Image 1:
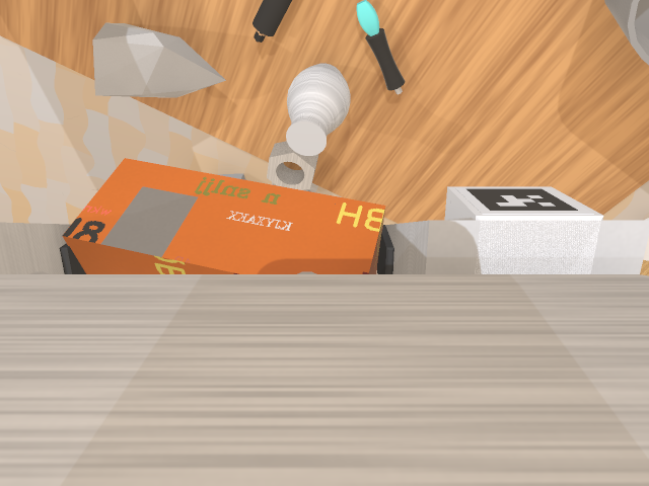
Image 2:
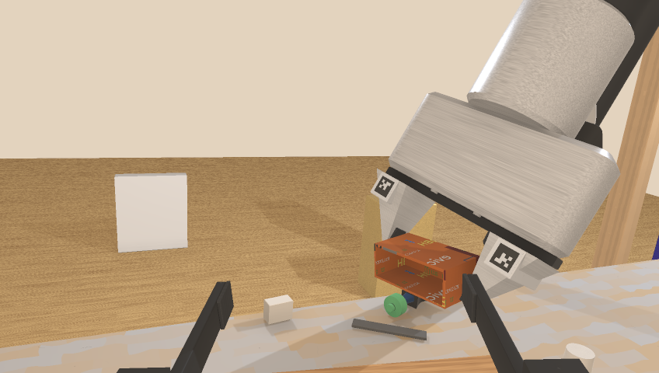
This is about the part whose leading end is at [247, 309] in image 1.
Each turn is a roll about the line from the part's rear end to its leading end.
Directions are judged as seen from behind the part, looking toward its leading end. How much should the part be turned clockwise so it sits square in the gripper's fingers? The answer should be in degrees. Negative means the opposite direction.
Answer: -15
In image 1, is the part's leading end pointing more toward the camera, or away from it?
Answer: Away
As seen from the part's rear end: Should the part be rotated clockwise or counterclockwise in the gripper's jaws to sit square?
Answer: Counterclockwise
